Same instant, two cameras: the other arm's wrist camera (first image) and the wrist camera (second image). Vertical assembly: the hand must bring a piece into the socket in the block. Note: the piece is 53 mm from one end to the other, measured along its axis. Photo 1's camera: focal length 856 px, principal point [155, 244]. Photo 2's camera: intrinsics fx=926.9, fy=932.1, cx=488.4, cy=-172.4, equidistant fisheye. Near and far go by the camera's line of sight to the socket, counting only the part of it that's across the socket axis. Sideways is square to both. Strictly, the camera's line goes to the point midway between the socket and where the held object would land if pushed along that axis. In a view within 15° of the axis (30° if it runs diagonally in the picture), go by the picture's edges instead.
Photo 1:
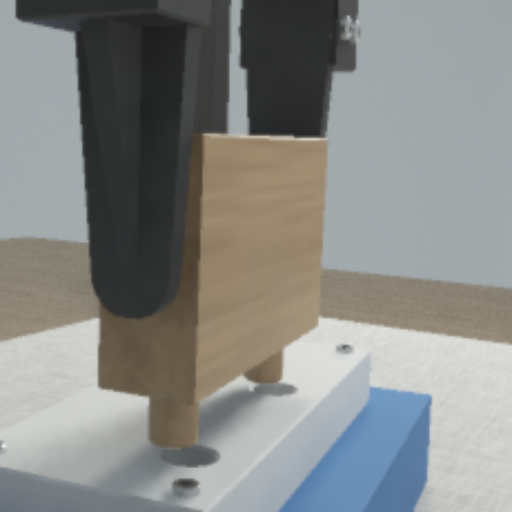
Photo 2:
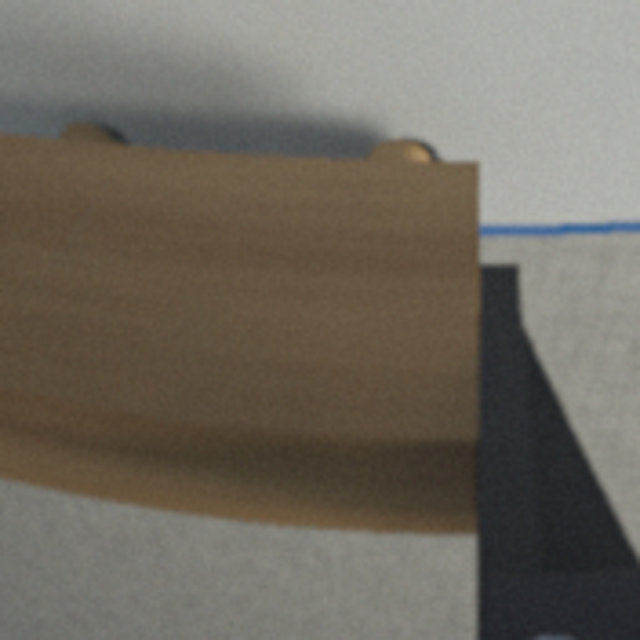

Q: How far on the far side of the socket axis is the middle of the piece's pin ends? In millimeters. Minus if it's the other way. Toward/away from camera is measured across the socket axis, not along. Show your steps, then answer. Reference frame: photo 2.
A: Photo 2: leading end at [237, 156], socket at [248, 162]
Photo 1: leading end at [223, 406], socket at [236, 417]
Let g be the gap along the axis, d the offset away from photo 2's camera, and s the offset to the right in photo 2
s ≈ -1.8 mm
In photo 2 it looks -0.3 mm out along the axis: 0.64 g + 0.77 d + 0.01 s = -0.3
In photo 1 it looks 2.1 mm out along the axis: 0.95 g - 0.22 d + 0.22 s = 2.1
Solving: g = 2.1 mm, d = -2.1 mm
=> -2.1
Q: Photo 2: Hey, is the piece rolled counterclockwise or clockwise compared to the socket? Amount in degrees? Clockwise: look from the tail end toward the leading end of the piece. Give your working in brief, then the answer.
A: Across its leading end, its midline runs from [64, 141] to [430, 162]
Matched to the socket, that would run from [65, 143] to [430, 160]
So it's rolled about 1° clockwise
=> clockwise, 1 deg
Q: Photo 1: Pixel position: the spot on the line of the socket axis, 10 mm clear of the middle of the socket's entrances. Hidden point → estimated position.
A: [238, 368]
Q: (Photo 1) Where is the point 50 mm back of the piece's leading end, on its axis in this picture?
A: [233, 149]
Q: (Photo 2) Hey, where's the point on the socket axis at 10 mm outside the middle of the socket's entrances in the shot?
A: [232, 206]
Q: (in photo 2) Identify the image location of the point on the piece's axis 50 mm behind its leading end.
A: [135, 445]
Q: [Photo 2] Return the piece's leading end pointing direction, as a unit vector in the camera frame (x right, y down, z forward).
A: [-0.01, -0.29, 0.96]
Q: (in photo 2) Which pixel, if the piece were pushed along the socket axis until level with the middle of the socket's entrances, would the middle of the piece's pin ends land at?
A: [241, 147]
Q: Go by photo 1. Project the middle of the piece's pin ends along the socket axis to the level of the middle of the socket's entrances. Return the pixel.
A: [222, 416]
